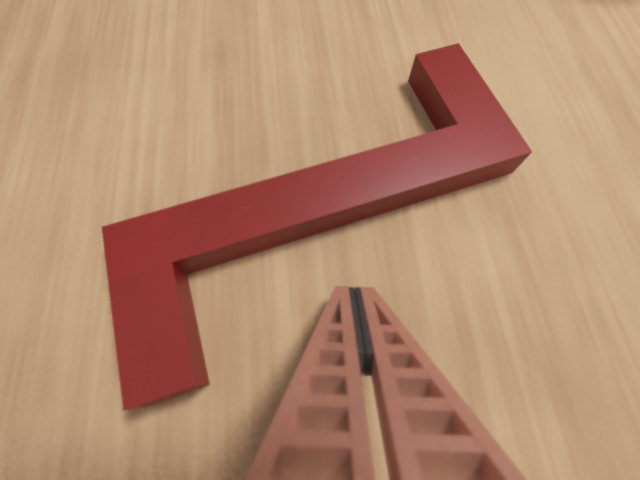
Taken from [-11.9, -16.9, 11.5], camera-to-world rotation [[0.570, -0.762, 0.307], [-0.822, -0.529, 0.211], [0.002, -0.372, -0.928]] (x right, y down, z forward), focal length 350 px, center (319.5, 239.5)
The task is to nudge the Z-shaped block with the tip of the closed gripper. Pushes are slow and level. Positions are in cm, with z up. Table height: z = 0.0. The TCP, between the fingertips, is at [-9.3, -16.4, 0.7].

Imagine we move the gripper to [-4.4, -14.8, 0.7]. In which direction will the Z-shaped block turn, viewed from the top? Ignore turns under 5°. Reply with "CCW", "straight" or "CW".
CCW

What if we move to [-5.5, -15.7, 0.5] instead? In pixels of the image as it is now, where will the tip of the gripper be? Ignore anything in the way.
[395, 200]
